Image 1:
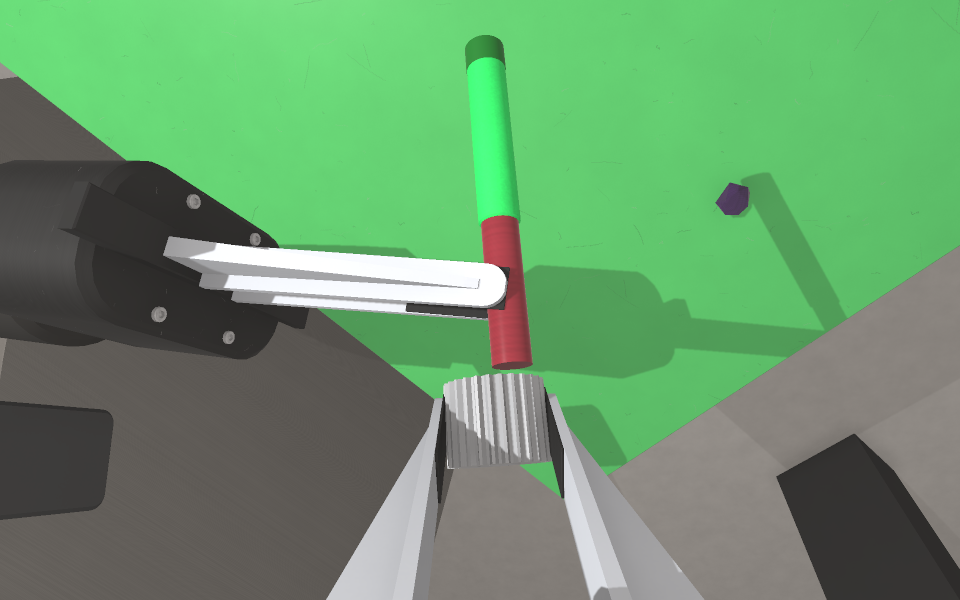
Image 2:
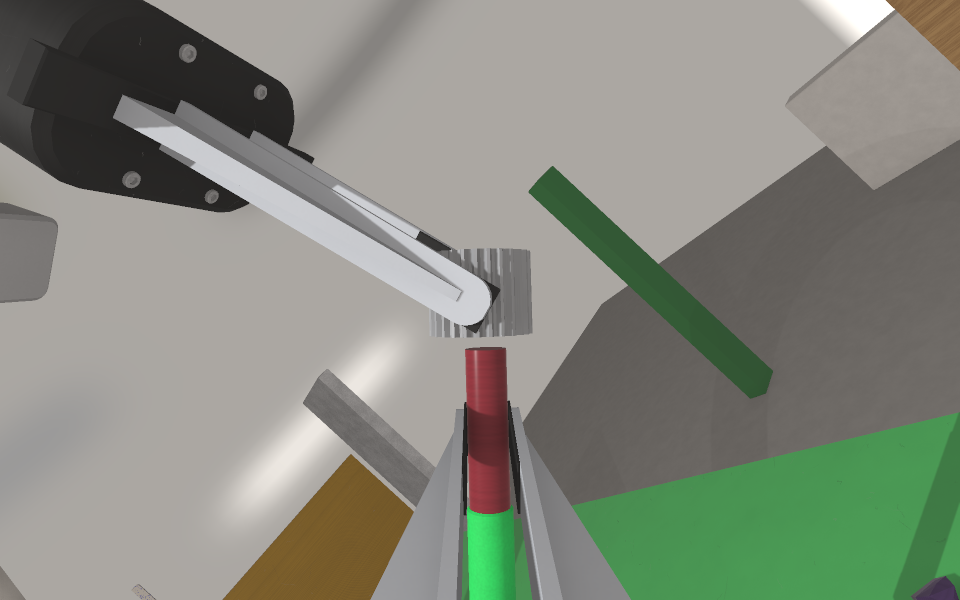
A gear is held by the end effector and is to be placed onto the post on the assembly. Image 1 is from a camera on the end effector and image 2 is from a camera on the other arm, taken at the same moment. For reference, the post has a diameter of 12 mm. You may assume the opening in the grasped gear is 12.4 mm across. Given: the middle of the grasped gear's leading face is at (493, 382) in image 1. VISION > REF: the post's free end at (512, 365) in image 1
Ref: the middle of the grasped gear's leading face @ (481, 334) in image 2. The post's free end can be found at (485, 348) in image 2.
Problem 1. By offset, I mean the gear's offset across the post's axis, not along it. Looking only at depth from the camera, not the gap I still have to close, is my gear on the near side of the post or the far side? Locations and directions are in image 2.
It's on the near side.
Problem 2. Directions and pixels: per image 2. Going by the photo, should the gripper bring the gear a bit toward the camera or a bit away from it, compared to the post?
A bit away from the camera, 5.9 mm.
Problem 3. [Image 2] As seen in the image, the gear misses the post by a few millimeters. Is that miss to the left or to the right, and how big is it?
To the left, 1.2 mm
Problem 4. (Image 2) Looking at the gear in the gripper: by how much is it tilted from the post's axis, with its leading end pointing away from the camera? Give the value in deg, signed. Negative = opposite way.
0
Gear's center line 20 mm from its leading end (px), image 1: (498, 454)
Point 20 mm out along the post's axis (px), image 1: (518, 435)
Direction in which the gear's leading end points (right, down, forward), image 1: [-0.07, -0.95, 0.32]
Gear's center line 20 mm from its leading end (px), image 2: (479, 263)
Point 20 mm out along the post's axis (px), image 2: (483, 280)
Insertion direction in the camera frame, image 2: [0.03, 1.00, -0.01]
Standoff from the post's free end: 4.6 mm
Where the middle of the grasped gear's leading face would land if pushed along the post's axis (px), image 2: (481, 350)
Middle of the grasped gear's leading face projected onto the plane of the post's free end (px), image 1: (492, 367)
